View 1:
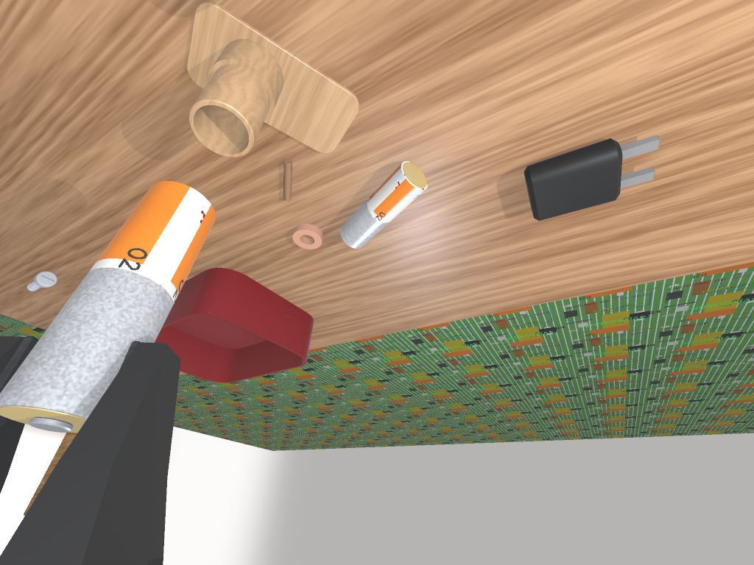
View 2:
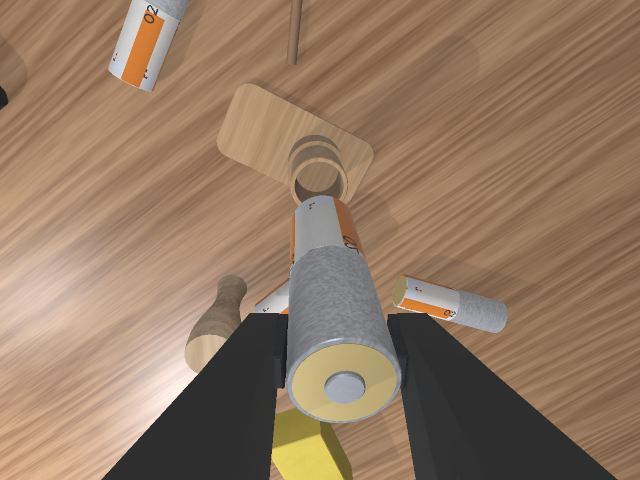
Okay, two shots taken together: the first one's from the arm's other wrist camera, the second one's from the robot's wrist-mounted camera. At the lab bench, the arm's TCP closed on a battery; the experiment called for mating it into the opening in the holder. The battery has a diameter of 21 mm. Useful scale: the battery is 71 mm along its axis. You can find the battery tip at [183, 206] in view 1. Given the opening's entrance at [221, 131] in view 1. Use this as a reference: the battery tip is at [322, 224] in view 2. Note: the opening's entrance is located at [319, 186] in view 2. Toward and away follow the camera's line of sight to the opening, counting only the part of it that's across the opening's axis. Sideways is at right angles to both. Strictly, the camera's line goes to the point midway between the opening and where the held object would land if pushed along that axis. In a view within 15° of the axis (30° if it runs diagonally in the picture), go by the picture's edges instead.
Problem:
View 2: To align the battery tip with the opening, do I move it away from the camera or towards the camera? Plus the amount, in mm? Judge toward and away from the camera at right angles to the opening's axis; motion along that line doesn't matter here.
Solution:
0 mm
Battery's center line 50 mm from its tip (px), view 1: [103, 338]
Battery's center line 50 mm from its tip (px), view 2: [335, 316]
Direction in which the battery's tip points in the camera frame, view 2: [-0.05, -0.45, 0.89]
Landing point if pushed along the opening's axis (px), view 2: [316, 187]
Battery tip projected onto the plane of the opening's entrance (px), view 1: [224, 129]
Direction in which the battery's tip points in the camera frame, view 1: [0.05, -0.79, 0.61]
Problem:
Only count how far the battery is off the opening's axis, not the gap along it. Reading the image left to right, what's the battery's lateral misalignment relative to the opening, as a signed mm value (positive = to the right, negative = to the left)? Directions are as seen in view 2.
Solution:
-1 mm
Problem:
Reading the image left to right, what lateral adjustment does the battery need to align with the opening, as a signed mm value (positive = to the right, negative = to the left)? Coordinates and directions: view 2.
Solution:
+1 mm
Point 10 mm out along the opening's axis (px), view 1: [213, 145]
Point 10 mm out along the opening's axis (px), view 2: [320, 192]
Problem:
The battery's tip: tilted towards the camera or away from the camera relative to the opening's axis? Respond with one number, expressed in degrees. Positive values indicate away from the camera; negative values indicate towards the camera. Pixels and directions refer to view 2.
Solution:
-3.2
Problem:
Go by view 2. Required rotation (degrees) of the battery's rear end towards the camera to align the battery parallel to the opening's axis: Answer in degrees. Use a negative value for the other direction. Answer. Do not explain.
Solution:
3.2
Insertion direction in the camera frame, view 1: [0.06, -0.82, 0.57]
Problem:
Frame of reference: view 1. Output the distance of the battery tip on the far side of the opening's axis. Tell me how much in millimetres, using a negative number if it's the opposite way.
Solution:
-1
